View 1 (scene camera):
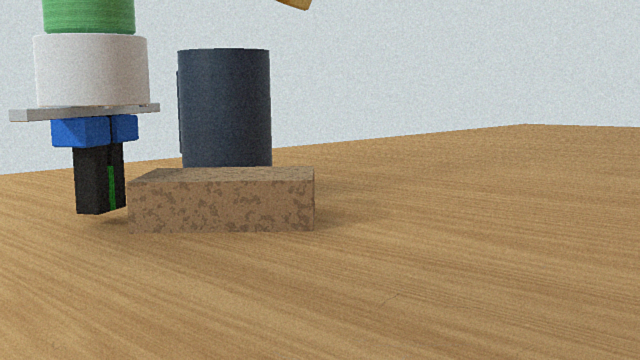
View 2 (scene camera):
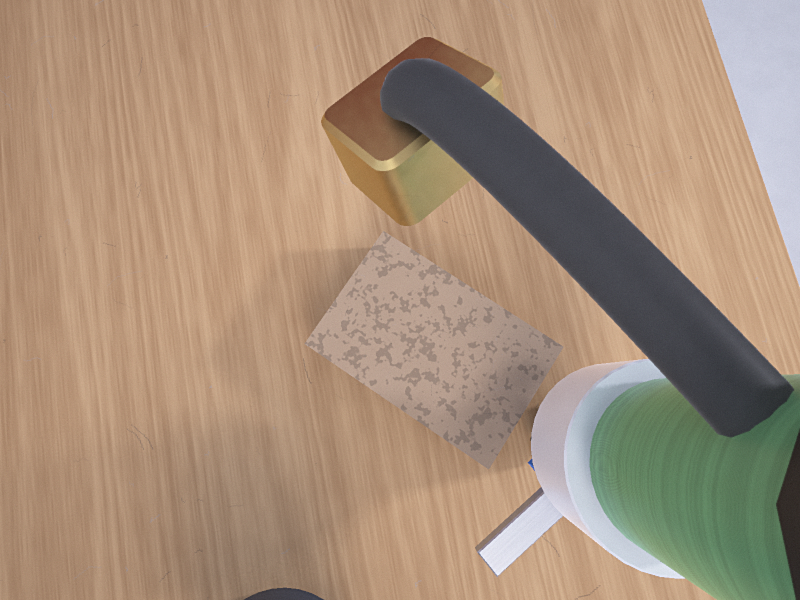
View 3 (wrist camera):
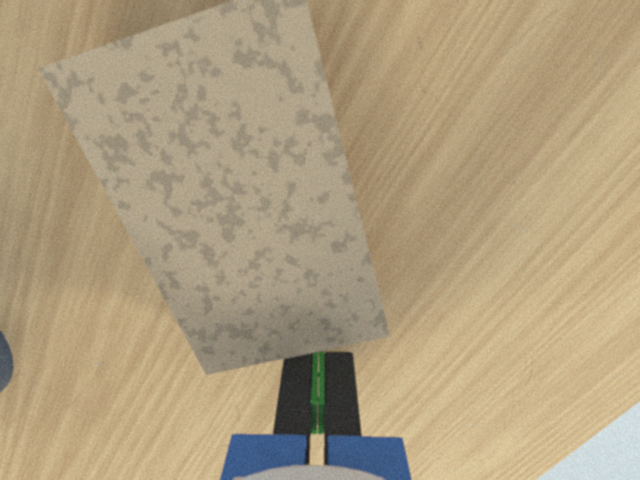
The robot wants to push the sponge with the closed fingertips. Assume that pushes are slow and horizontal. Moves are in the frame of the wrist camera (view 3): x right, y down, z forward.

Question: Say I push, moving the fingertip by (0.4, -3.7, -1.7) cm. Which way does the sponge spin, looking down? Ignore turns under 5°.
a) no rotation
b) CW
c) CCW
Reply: c
